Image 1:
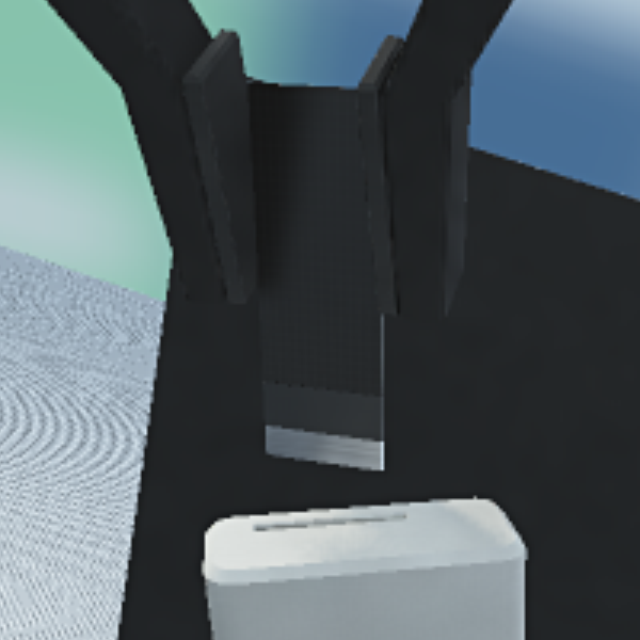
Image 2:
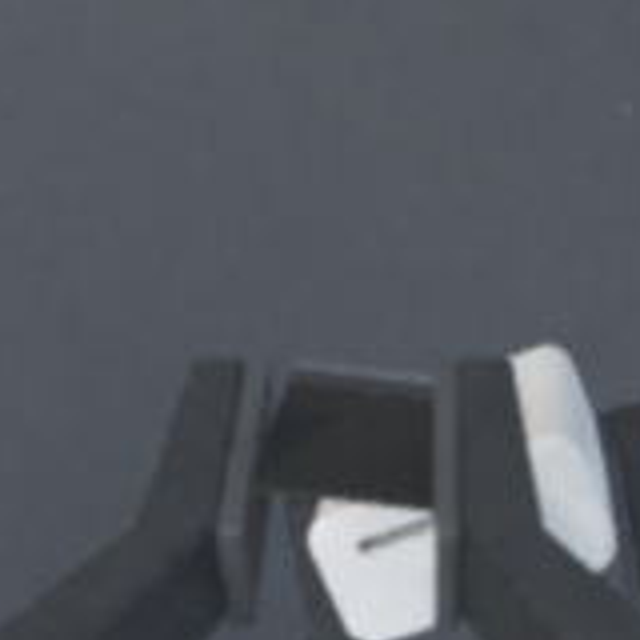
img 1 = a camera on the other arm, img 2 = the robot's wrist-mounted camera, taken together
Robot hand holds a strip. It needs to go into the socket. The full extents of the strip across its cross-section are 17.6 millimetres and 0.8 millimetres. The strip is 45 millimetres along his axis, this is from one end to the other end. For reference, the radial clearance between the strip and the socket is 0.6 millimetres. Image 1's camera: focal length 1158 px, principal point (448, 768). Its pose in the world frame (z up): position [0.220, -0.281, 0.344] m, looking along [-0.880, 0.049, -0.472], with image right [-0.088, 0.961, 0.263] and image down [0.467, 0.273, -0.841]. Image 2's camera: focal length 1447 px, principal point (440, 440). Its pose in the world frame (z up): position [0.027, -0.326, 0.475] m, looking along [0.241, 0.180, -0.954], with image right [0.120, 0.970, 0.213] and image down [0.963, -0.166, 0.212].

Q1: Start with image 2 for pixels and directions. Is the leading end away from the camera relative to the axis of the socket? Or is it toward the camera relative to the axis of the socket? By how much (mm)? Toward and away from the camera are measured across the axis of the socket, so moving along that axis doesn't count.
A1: toward, 18.6 mm

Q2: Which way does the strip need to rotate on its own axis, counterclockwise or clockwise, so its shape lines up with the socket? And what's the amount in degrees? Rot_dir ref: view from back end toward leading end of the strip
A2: counterclockwise, 29°

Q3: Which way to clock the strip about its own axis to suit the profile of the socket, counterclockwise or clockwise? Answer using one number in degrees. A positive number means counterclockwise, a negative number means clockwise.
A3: 29

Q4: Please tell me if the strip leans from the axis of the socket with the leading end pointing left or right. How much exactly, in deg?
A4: left, 3°

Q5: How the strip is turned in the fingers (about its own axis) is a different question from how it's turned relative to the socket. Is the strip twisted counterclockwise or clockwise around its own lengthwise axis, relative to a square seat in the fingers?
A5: clockwise

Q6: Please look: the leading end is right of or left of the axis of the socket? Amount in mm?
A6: left, 12.0 mm

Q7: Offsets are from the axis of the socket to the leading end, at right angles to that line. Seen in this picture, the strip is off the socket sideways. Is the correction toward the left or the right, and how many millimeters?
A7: Toward the right, 12.0 mm
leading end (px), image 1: (324, 461)
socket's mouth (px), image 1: (330, 521)
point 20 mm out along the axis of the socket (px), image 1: (317, 353)
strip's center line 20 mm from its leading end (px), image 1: (320, 309)
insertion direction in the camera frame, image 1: [0.02, 0.84, 0.53]
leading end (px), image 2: (366, 370)
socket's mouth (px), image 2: (424, 526)
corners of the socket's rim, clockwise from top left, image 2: (355, 543), (489, 495), (495, 509), (361, 556)
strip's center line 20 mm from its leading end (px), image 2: (356, 419)
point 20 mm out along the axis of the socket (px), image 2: (413, 591)
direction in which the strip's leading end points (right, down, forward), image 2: [0.00, -0.32, 0.95]
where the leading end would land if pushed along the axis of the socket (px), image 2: (366, 369)
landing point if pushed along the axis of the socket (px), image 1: (325, 466)
